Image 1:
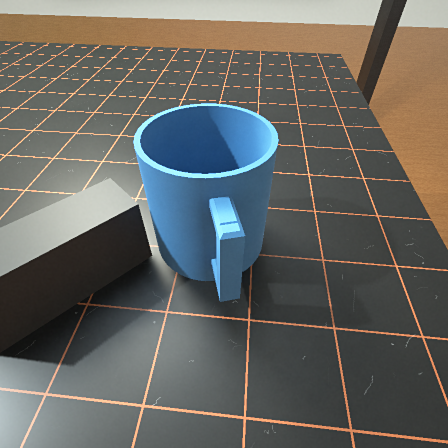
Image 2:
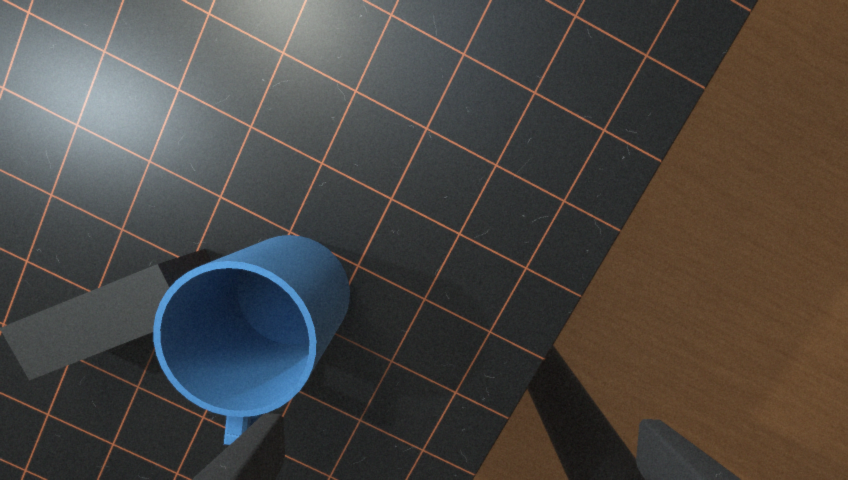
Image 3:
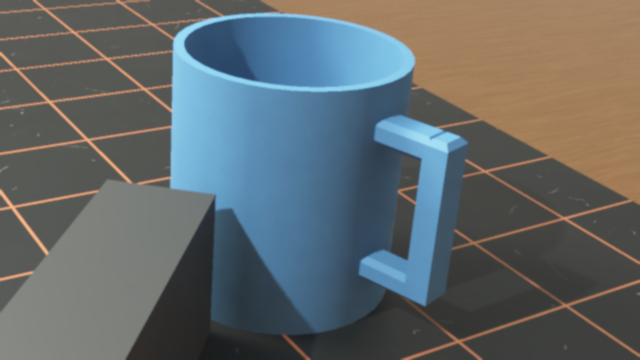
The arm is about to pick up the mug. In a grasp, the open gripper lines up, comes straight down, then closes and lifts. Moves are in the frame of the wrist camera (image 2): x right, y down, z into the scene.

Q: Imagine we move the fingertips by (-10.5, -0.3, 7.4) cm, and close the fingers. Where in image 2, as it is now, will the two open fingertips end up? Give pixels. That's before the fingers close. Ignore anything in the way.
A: (119, 359) and (342, 362)

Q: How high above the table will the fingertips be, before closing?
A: 10.0 cm

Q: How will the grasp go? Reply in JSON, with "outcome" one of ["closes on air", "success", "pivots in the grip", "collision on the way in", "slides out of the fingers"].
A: {"outcome": "closes on air"}
